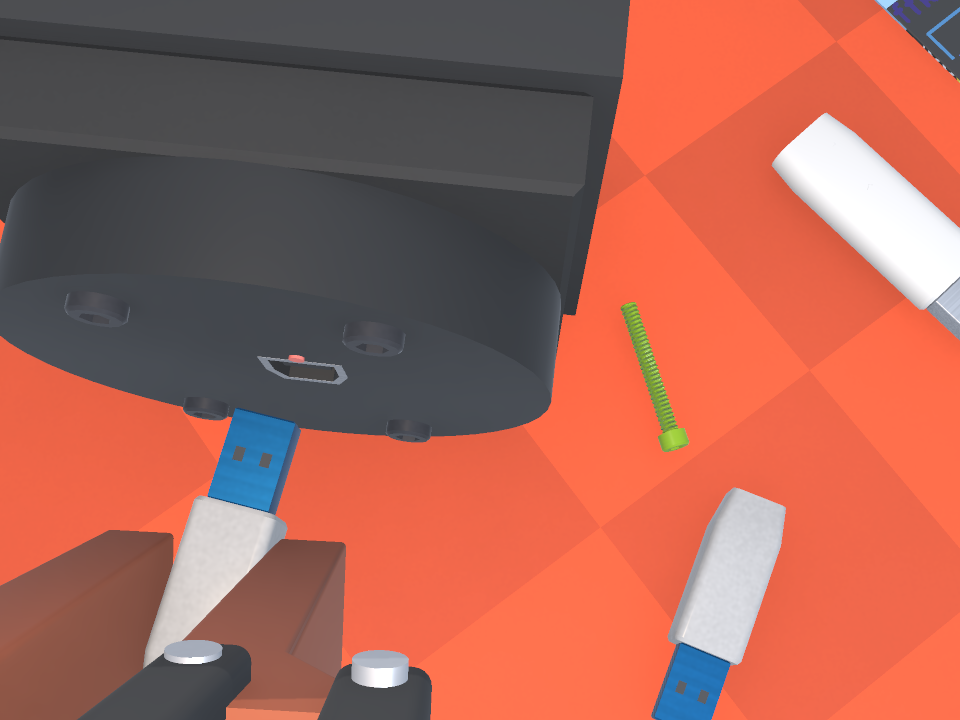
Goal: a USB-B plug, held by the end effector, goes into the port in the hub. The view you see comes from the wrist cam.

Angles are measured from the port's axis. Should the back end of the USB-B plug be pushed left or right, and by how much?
Right, 7.7°
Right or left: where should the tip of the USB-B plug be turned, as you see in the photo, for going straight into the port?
left
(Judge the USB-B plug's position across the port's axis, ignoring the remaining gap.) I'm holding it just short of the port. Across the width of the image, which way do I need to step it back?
To the right.
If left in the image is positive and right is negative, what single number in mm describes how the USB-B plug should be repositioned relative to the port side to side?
-3.3 mm
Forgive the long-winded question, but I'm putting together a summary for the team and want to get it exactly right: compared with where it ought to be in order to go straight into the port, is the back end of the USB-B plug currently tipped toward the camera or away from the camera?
Away
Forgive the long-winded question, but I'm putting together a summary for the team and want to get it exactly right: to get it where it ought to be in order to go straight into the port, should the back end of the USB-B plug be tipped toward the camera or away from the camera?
Toward
